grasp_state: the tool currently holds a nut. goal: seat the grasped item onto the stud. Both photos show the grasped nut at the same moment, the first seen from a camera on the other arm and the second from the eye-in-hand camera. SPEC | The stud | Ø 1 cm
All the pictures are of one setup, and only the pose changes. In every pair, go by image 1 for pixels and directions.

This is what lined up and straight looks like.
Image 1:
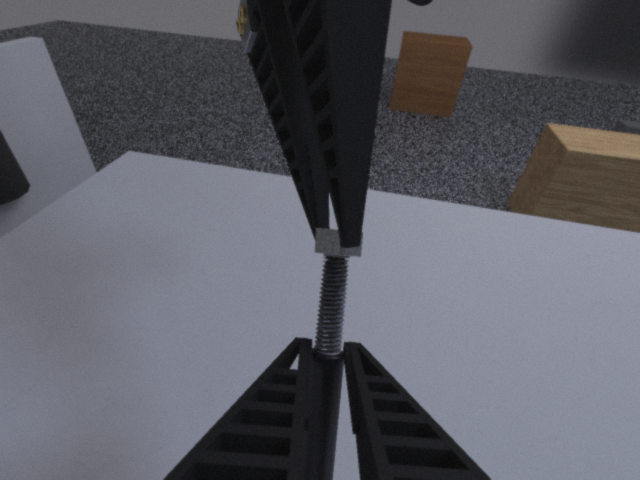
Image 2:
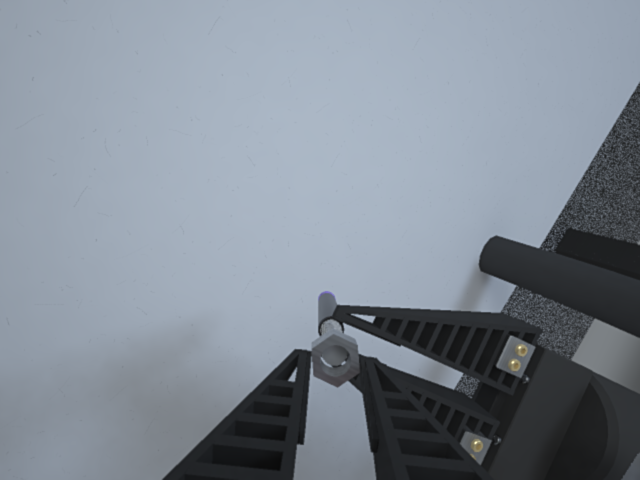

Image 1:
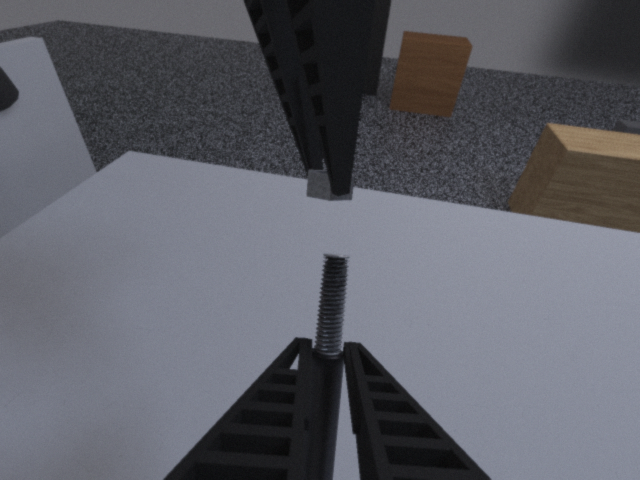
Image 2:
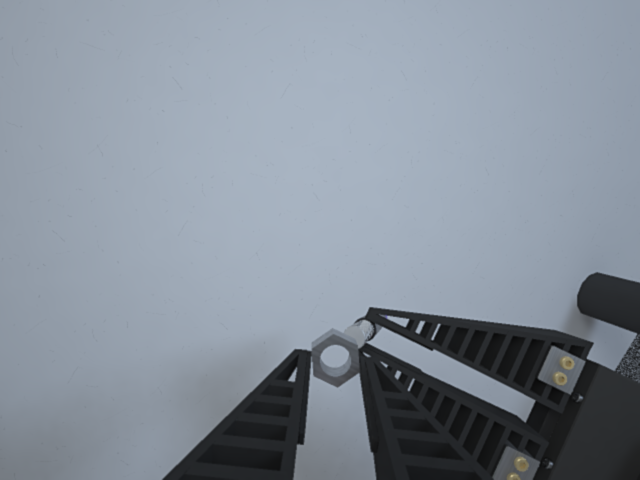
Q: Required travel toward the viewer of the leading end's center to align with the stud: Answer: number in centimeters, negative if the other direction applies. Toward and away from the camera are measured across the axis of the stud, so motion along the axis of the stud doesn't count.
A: +0.18
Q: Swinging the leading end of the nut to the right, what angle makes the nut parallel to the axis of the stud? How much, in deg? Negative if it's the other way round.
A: 0
